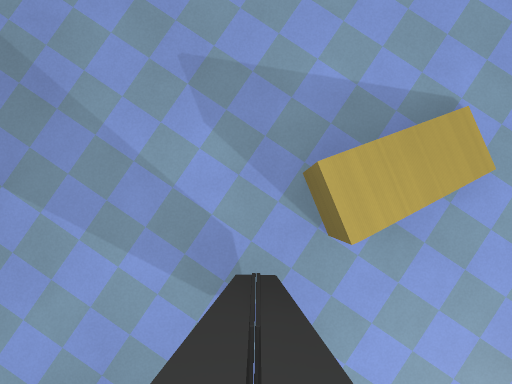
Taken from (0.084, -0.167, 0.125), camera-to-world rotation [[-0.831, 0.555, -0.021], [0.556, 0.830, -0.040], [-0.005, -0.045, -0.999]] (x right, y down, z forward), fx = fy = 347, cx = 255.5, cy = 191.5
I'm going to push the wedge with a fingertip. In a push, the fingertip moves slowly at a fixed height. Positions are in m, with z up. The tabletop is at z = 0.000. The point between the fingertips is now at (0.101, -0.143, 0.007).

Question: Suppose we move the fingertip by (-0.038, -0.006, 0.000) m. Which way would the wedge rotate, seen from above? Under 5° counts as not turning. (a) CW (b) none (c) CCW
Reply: b

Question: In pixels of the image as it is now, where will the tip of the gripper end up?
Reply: (339, 217)

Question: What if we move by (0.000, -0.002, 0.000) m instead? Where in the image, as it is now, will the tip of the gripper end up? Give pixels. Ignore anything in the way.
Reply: (252, 293)

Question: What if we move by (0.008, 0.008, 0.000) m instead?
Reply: (249, 331)

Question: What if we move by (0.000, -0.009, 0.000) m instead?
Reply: (239, 273)
